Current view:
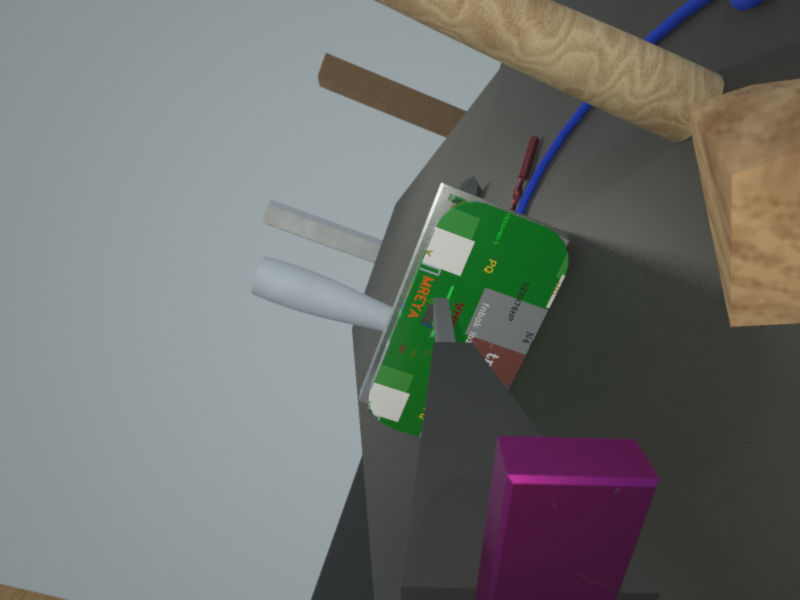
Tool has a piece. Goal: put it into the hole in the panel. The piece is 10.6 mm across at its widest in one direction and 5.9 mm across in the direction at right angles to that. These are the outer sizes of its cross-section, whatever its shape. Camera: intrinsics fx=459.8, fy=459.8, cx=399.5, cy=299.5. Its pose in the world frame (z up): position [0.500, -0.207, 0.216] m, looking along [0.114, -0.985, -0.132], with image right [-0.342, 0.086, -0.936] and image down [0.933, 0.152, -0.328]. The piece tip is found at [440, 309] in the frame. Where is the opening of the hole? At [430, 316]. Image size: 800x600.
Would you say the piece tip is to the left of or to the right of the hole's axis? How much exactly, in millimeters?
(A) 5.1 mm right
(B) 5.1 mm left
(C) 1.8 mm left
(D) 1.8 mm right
A
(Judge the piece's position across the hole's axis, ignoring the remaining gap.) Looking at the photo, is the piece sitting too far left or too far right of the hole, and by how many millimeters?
Too far right, 5.1 mm
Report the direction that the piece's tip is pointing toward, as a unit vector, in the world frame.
[-0.31, -0.95, 0.01]
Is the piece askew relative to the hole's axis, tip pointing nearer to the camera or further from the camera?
nearer
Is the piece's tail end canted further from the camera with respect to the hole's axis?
yes
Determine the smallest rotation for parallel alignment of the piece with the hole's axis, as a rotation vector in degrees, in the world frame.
[0, 0, 9]
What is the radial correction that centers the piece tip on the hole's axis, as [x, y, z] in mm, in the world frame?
[8.5, -1.4, -0.2]
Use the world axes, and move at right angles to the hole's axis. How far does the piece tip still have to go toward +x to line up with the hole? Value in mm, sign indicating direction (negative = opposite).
8.5
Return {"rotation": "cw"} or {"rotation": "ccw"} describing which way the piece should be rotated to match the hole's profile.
{"rotation": "cw"}
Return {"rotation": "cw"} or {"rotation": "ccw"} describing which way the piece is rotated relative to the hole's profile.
{"rotation": "ccw"}
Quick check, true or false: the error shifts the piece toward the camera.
True
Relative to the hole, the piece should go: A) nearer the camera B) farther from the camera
B
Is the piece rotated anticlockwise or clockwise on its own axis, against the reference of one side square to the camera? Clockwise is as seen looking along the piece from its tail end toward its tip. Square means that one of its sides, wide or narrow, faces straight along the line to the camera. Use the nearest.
clockwise
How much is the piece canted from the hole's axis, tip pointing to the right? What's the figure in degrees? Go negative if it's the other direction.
5
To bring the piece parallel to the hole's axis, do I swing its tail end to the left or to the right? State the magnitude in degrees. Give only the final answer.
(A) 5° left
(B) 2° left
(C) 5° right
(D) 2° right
C
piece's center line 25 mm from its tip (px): [444, 339]
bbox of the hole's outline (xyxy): [419, 303, 441, 328]
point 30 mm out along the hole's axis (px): [437, 341]
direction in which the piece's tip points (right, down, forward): [0.02, -0.44, 0.90]
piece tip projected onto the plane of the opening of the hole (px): [437, 299]
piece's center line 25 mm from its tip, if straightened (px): [447, 330]
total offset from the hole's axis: 8.6 mm
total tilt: 9°
